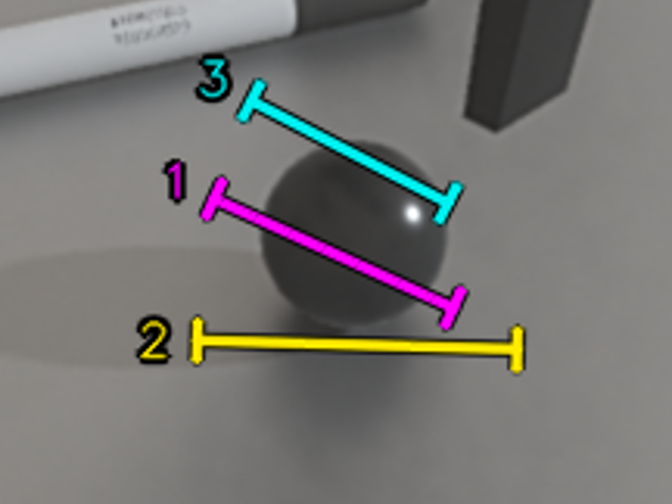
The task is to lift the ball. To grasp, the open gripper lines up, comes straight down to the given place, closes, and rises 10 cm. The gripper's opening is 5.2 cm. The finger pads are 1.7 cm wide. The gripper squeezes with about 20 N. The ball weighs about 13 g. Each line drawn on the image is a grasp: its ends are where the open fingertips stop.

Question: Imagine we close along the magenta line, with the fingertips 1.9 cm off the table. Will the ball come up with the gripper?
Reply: Yes.
